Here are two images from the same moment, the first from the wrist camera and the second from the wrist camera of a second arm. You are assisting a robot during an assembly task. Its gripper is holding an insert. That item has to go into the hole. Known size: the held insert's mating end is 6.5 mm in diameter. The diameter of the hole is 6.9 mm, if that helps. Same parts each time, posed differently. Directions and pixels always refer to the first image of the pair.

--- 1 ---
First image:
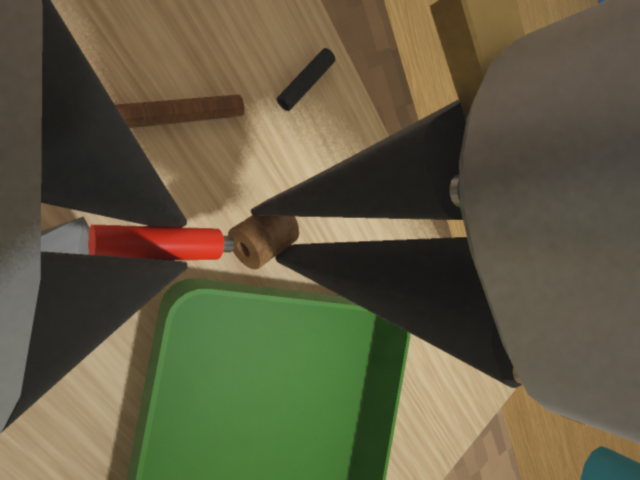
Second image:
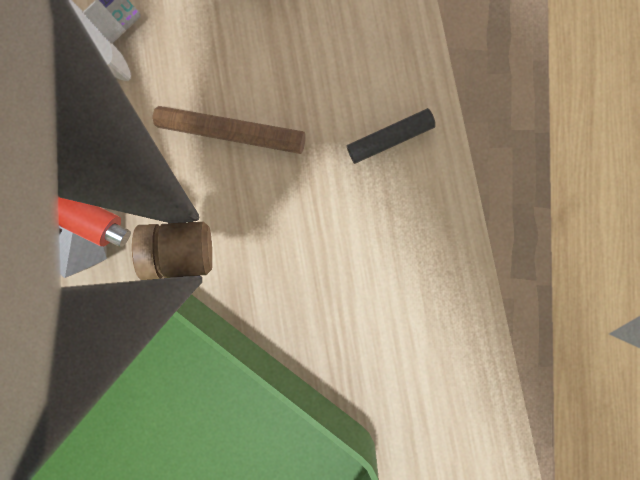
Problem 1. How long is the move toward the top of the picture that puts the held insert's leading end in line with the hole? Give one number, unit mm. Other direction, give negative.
-4.6
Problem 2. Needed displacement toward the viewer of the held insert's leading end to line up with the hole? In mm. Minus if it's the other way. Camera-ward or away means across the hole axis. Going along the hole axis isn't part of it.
-2.1
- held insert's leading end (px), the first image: (230, 244)
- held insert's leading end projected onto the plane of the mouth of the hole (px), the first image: (238, 238)

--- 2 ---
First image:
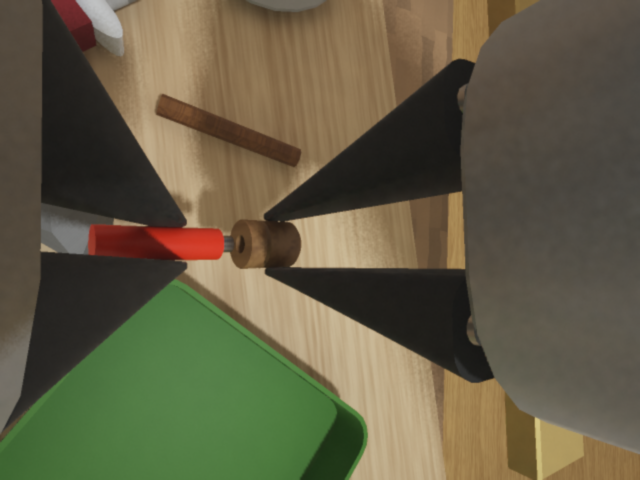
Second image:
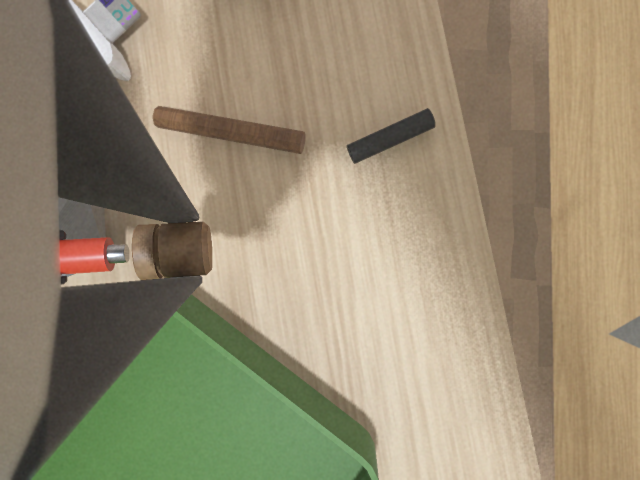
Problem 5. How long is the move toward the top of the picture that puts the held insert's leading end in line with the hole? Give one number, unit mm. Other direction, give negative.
0.0
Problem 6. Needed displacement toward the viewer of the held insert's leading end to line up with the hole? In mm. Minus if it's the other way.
0.0
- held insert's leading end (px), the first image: (230, 244)
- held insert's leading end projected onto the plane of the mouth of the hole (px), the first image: (240, 244)

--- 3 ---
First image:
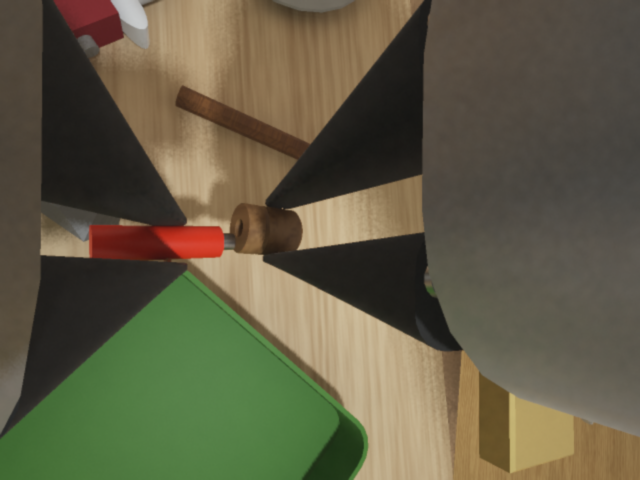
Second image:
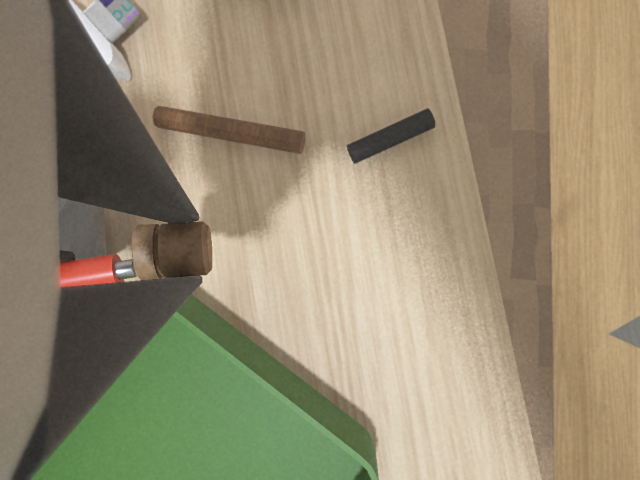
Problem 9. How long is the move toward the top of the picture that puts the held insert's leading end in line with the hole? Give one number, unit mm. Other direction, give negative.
5.4
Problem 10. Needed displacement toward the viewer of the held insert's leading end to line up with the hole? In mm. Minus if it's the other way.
0.3
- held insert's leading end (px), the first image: (232, 241)
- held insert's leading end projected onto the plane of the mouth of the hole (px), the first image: (237, 241)

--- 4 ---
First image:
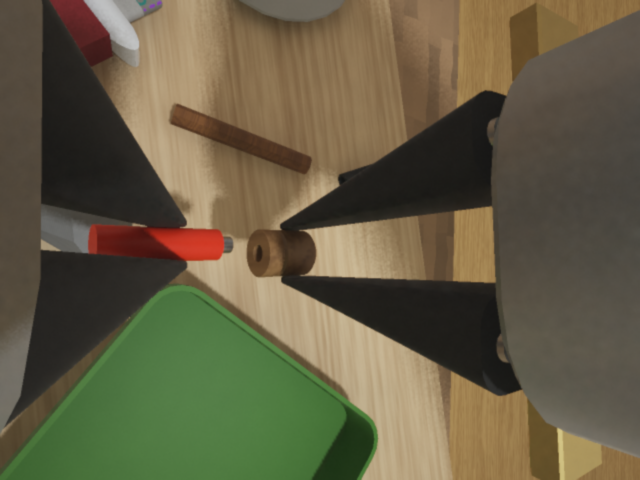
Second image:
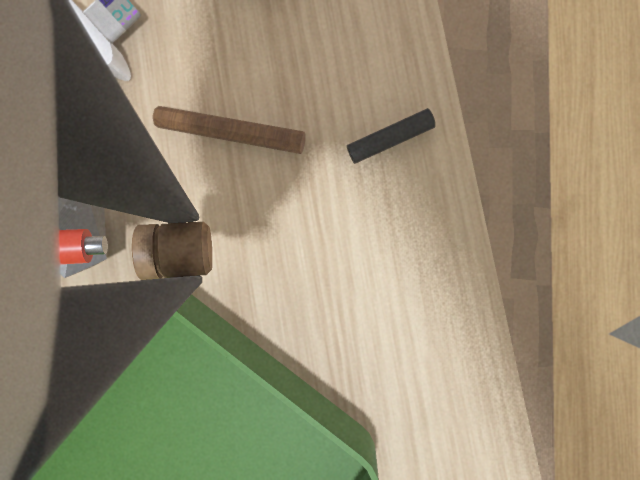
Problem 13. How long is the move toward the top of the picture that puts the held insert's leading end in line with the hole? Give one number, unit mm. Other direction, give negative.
-3.4
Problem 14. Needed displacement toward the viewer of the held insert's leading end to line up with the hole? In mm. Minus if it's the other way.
1.5
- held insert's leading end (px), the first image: (229, 244)
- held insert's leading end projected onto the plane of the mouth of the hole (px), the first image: (255, 245)
